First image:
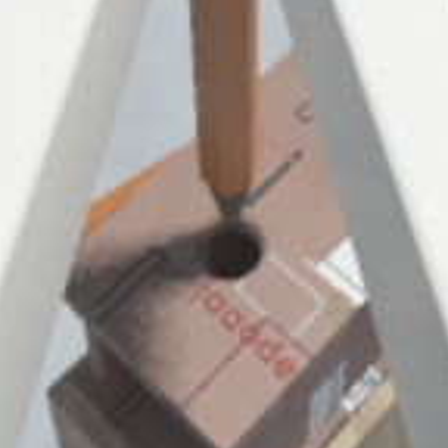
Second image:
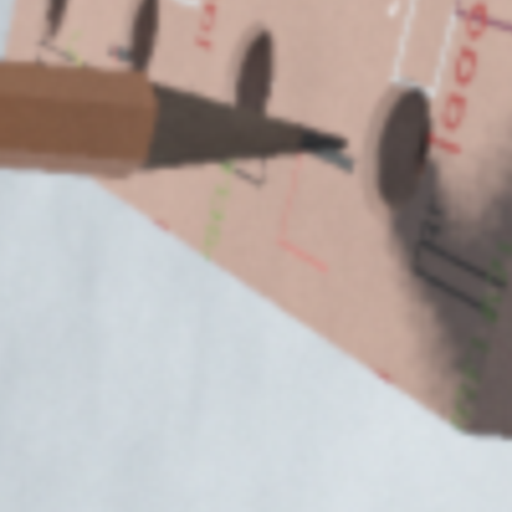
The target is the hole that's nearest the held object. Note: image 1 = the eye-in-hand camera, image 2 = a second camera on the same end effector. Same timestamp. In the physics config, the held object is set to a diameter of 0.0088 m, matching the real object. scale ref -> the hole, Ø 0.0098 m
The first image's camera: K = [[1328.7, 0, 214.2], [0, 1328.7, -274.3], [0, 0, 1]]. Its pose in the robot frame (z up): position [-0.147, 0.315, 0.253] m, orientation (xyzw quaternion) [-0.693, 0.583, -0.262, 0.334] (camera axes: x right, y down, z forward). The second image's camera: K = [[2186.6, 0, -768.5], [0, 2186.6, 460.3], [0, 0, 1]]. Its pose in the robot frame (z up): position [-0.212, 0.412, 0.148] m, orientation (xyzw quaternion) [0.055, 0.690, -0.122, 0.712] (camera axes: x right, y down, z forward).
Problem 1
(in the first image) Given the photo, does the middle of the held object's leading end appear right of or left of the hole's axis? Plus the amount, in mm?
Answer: 0.3 mm right
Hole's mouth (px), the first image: [230, 246]
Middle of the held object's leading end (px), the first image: [231, 231]
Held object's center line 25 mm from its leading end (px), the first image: [228, 135]
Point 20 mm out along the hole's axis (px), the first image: [227, 172]
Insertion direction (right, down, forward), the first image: [0.03, 0.77, 0.64]
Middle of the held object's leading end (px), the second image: [346, 143]
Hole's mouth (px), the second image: [395, 148]
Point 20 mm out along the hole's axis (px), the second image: [141, 127]
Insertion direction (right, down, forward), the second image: [0.99, 0.09, -0.04]
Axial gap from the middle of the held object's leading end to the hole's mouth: 3.7 mm
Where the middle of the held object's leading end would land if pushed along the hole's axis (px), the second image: [392, 147]
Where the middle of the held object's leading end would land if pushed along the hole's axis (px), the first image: [231, 244]
